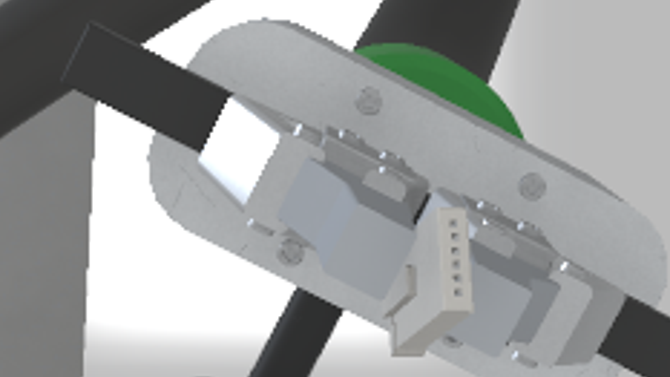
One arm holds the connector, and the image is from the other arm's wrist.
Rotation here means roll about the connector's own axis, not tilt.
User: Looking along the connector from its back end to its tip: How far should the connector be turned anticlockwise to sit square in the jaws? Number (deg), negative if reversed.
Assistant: +25
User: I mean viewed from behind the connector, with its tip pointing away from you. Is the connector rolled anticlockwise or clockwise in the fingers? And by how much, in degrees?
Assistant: clockwise, 25°
